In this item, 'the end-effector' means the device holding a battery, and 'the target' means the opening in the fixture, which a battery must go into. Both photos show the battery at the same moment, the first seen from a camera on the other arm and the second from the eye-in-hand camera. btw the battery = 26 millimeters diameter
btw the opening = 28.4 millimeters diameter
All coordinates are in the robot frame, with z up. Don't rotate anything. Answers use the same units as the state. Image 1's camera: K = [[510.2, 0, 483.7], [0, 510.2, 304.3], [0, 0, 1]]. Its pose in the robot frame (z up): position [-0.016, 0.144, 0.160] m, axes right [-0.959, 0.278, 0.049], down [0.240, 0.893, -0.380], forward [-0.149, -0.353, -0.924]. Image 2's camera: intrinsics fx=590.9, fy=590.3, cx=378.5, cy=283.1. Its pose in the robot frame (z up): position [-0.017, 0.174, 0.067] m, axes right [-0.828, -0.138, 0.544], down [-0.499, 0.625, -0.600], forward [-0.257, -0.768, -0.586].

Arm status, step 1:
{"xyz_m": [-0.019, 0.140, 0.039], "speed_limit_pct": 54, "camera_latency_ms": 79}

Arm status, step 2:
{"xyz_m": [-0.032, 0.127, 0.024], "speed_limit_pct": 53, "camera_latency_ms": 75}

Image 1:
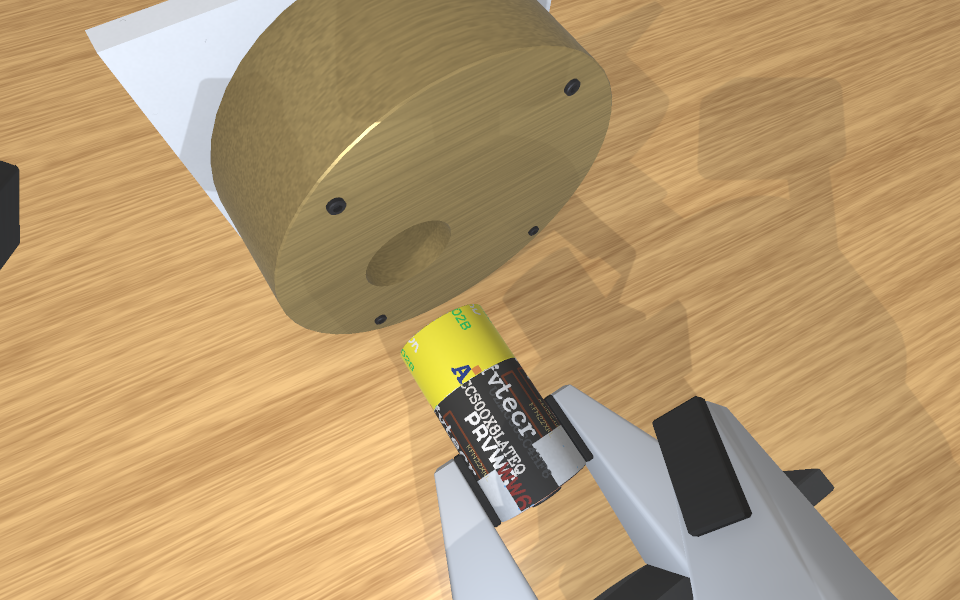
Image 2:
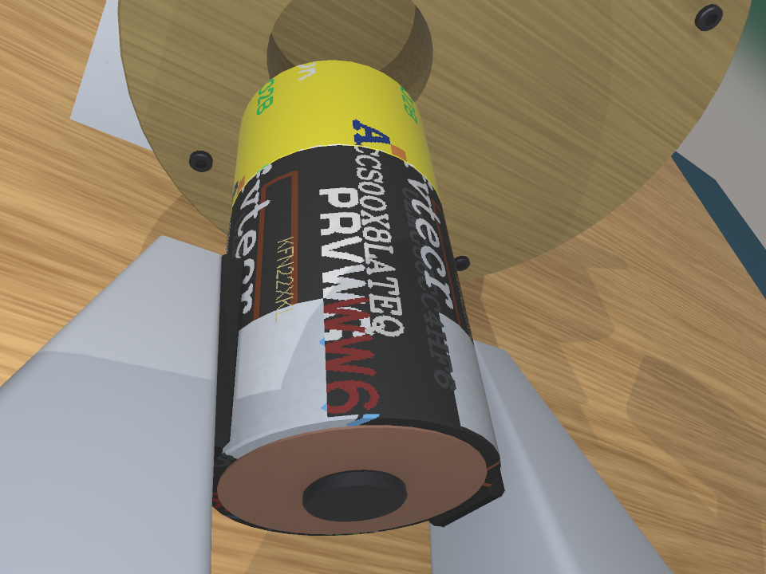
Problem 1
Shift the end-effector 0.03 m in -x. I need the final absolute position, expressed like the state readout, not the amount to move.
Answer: [-0.062, 0.127, 0.024]
